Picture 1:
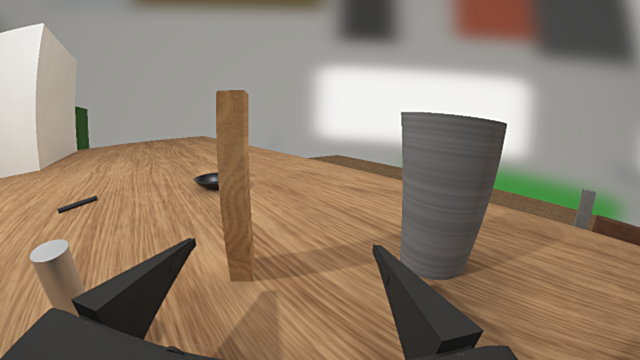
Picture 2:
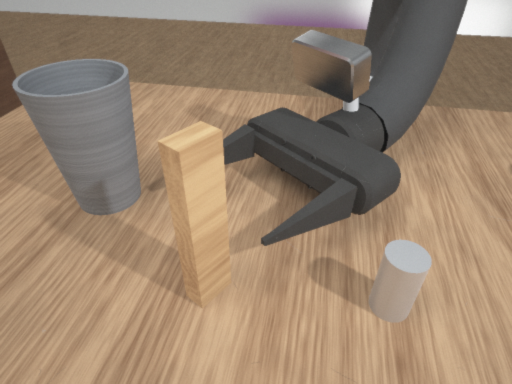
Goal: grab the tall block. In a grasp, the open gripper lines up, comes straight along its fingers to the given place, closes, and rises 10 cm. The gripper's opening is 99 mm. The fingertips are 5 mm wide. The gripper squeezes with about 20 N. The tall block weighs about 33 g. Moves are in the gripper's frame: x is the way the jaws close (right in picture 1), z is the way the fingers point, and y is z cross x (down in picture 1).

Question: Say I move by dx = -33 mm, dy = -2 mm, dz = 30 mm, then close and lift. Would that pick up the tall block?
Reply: Yes

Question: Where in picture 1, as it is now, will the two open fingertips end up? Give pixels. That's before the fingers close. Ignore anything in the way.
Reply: (172, 216) and (312, 223)

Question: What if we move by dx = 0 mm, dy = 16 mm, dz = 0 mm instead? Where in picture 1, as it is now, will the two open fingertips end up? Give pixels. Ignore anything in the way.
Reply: (200, 265) and (369, 272)

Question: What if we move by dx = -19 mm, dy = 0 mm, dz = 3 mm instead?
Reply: (170, 237) and (338, 246)

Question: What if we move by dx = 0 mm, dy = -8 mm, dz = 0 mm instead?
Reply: (193, 228) and (374, 234)

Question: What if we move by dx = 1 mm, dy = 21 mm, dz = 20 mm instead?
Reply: (213, 256) and (363, 261)
